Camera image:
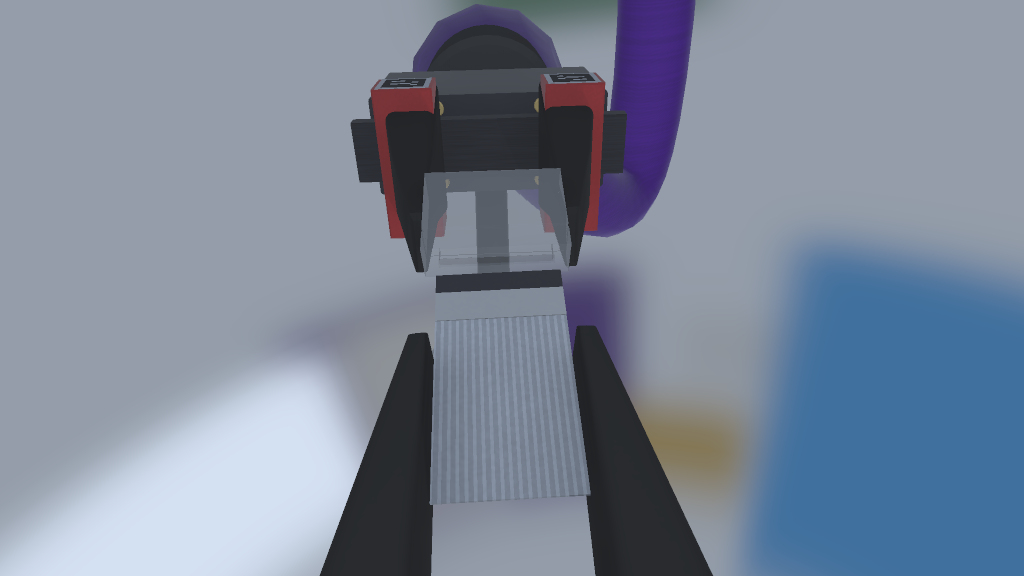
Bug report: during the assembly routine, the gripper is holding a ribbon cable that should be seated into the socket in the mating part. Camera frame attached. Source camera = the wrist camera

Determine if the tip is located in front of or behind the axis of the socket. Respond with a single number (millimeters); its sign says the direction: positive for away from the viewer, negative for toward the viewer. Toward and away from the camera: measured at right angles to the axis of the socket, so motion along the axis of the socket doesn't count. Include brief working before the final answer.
Tip at (498, 274), socket at (496, 260)
Gap along the axis ≈ 11.7 mm
Pushed straight in, it lands at (496, 227)
Its miss has a component of 33.0 px toward the viewer
Scale that way ≈ 3.27 px/mm
Offset = 33.0 / 3.27 = 10.1 mm
Answer: -10.1
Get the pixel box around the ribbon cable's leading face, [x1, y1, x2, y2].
[436, 269, 560, 279]
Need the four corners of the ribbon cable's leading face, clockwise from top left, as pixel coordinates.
(436, 275), (560, 269), (560, 272), (436, 279)
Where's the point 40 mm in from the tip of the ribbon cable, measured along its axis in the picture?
(510, 492)
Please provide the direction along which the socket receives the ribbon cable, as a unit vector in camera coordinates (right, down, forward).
[-0.05, -0.79, 0.60]
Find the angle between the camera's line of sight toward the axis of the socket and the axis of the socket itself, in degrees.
50°
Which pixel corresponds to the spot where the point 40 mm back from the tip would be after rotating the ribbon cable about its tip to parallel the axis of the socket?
(508, 492)
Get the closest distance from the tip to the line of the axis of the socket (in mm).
10.1 mm
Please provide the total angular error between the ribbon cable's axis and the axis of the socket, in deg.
0°
